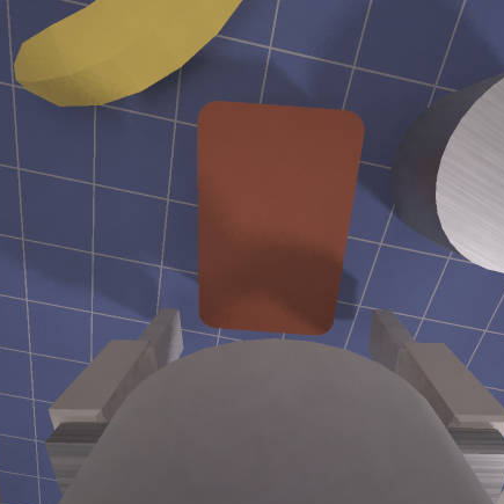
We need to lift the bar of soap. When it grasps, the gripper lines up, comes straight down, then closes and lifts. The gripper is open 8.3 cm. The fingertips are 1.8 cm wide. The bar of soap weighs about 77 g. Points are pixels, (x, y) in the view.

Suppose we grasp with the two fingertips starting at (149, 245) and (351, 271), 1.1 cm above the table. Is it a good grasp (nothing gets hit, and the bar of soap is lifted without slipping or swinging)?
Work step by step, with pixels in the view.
Way in: clear.
The fingers overlap it by 1.3 cm from their tips.
Width at the pads: 5.1 cm
Once gripped, the pads press on it head-on.
Weight: about 77 g
Center of mass: (272, 225), 1.5 cm horizontally from the middle of where it's gripped
The pads can hold that.
Answer: Yes
